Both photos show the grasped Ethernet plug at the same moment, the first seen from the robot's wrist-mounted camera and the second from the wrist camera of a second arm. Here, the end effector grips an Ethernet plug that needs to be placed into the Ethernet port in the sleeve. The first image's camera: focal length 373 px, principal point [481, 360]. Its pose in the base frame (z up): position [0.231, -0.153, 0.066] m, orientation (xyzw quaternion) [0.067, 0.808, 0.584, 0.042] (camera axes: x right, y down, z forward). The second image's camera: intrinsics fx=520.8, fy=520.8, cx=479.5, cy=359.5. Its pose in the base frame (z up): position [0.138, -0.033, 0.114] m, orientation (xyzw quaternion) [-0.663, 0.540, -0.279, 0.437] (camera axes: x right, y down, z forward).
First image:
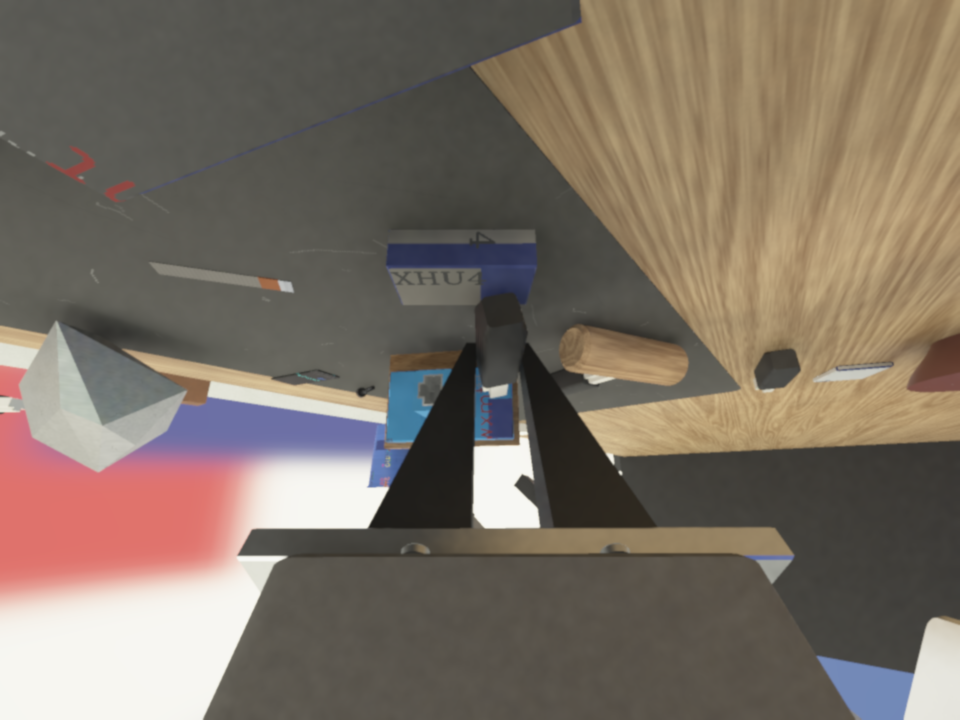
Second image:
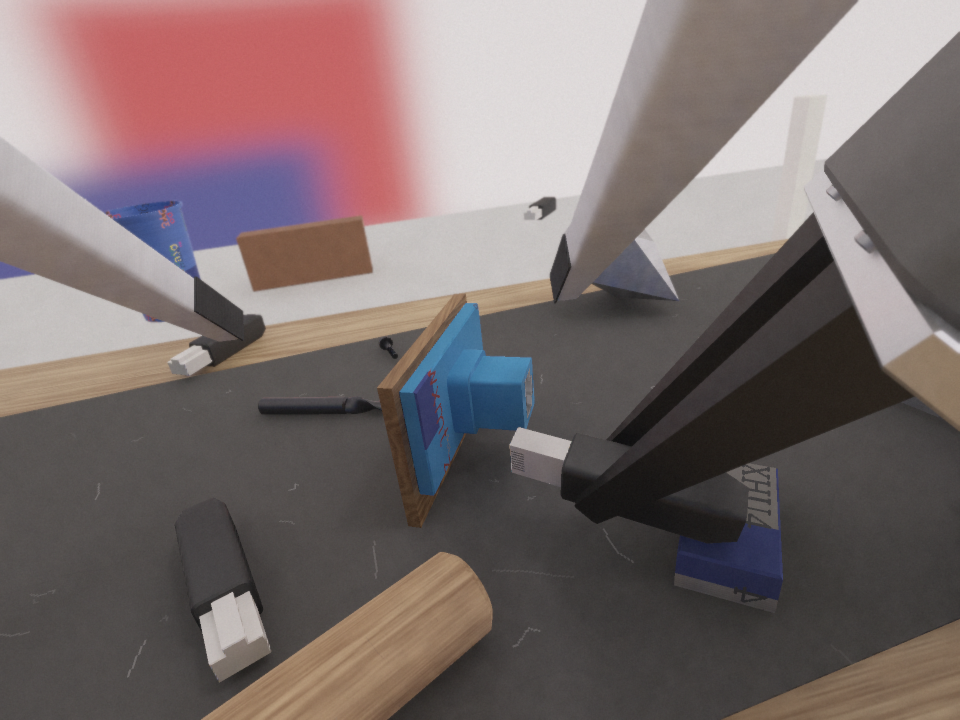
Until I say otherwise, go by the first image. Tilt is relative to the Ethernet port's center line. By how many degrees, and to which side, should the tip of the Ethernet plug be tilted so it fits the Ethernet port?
9° to the right
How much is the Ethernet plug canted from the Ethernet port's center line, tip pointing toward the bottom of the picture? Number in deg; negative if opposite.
6
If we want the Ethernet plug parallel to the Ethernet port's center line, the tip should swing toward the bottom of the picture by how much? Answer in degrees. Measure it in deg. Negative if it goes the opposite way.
-6
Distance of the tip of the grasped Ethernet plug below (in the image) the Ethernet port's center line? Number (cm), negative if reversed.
-0.13
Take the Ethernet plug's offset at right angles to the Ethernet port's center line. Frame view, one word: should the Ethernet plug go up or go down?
down
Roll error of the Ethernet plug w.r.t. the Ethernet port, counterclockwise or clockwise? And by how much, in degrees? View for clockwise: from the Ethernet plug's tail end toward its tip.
Counterclockwise, 12°
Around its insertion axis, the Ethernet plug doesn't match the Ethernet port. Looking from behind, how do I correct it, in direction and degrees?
Clockwise by 12°
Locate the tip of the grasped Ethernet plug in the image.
[495, 383]
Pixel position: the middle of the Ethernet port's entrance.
[432, 389]
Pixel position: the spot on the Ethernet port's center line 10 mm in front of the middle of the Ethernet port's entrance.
[425, 384]
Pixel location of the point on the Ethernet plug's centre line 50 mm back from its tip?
[500, 322]
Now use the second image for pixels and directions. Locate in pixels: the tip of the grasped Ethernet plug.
[514, 449]
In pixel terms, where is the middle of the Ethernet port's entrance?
[528, 393]
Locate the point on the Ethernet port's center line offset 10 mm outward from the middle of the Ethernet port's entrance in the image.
[560, 395]
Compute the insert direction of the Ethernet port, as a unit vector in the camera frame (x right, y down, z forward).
[-0.96, -0.03, 0.28]
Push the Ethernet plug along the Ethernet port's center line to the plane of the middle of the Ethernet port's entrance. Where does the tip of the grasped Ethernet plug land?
[510, 449]
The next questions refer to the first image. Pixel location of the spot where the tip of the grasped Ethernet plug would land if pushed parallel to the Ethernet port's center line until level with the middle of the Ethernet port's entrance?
[495, 384]
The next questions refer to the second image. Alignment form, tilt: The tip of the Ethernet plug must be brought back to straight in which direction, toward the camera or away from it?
The tip must be brought back 4° toward the camera.
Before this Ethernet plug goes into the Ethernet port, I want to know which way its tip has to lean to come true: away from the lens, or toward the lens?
Toward the lens
